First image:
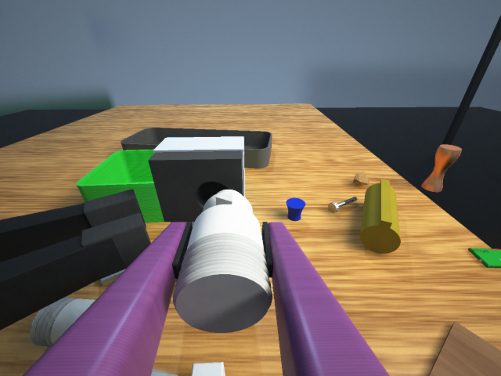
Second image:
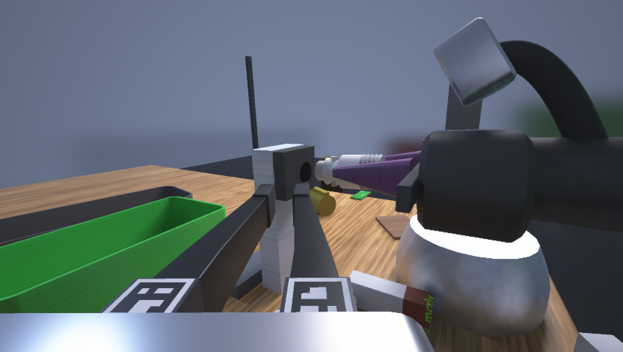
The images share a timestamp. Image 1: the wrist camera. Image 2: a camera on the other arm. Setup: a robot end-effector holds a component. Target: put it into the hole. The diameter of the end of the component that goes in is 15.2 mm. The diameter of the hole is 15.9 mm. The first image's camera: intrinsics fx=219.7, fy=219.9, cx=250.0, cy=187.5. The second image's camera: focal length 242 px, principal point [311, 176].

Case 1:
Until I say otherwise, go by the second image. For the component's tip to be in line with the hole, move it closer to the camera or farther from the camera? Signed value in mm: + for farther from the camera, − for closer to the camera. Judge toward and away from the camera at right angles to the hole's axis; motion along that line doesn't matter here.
-7
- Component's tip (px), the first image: [228, 203]
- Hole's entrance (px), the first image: [213, 196]
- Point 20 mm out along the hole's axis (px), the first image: [207, 223]
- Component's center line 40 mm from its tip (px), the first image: [224, 276]
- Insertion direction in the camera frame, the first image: [-0.02, -0.51, 0.86]
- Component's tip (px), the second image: [318, 170]
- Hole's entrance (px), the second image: [305, 173]
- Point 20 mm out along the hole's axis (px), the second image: [329, 175]
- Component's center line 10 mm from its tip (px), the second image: [330, 171]
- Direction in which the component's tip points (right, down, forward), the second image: [-0.88, -0.04, 0.48]
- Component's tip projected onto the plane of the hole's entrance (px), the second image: [311, 169]
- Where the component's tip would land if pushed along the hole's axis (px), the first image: [229, 194]
